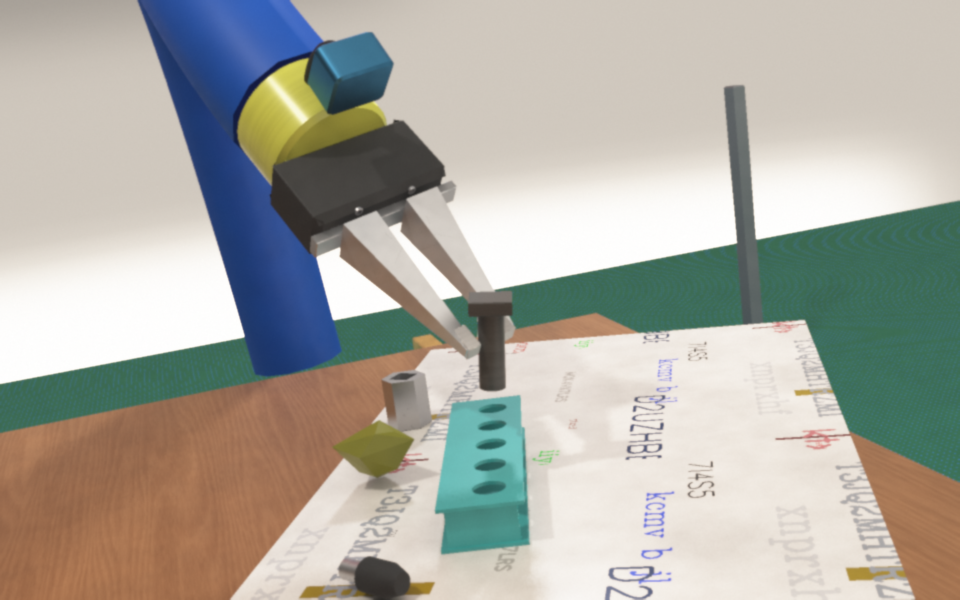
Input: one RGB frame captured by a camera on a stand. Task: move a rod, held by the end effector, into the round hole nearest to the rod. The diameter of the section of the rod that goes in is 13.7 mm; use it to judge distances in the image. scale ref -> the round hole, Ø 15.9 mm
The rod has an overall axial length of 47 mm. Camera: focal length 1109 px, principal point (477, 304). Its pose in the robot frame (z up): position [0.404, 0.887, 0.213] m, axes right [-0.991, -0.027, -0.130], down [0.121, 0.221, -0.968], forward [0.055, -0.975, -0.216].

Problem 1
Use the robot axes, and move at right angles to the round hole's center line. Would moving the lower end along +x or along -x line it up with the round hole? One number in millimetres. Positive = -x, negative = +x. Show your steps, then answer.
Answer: Move right ≈ -4.8 mm, along [-1.00, -0.06, 0.00]
Move to the far side ≈ -2.9 mm, along [0.06, -1.00, 0.00]
x: -4.8 × -1.0 + -2.9 × 0.06 = 4.6 mm
Answer: -4.6
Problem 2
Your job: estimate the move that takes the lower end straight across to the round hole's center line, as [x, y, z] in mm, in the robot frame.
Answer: [4.6, 3.2, 0.0]
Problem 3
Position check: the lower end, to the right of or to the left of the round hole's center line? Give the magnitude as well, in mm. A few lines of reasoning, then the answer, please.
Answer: Lower end at (492, 387), round hole at (490, 444)
Gap along the axis ≈ 29.0 mm
Pushed straight in, it lands at (499, 440)
Its miss has a component of 9.4 px right
Scale that way ≈ 1.95 px/mm
Offset = 9.4 / 1.95 = 4.8 mm
Answer: right, 4.8 mm
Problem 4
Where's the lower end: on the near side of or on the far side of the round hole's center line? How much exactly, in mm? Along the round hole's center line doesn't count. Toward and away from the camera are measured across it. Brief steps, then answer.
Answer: Lower end at (492, 387), round hole at (490, 444)
Gap along the axis ≈ 29.0 mm
Pushed straight in, it lands at (499, 440)
Its miss has a component of 1.9 px to the far side
Scale that way ≈ 0.66 px/mm
Offset = 1.9 / 0.66 = 2.9 mm
Answer: far side, 2.9 mm
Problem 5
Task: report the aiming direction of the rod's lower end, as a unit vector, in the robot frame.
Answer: [0.10, -0.05, -0.99]
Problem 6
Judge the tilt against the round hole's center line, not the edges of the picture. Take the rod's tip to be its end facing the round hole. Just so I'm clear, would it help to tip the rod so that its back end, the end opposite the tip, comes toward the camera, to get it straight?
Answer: No
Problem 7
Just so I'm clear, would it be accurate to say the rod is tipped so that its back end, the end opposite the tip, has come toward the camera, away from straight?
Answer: Yes
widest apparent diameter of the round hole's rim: 31 px
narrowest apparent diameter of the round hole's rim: 10 px
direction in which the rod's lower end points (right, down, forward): [0.03, 0.96, 0.27]
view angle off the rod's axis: 70 degrees
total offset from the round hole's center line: 5.6 mm
